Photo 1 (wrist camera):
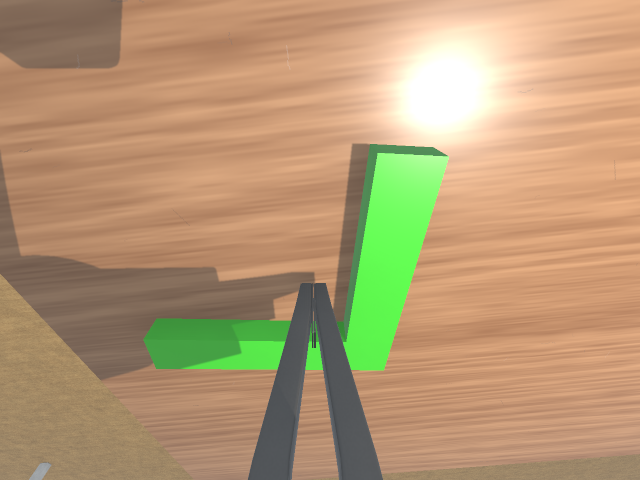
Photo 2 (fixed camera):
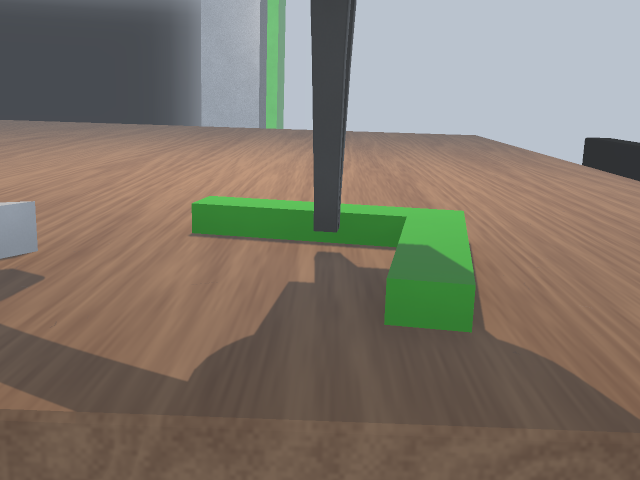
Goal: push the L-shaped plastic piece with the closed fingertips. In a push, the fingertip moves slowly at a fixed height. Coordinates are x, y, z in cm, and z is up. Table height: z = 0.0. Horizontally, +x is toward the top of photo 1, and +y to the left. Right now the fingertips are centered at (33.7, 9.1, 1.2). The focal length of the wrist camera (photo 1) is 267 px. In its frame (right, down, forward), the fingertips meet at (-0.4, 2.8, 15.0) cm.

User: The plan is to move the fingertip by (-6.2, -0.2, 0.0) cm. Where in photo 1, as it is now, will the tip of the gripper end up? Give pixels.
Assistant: (318, 359)

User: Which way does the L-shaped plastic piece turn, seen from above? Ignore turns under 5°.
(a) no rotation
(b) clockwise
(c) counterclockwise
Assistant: a

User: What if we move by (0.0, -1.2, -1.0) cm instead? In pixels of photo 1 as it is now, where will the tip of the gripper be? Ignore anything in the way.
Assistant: (332, 278)

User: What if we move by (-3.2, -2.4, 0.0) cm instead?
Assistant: (352, 329)

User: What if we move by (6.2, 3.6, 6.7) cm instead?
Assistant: (152, 290)

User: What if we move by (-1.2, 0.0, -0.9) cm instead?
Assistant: (313, 295)
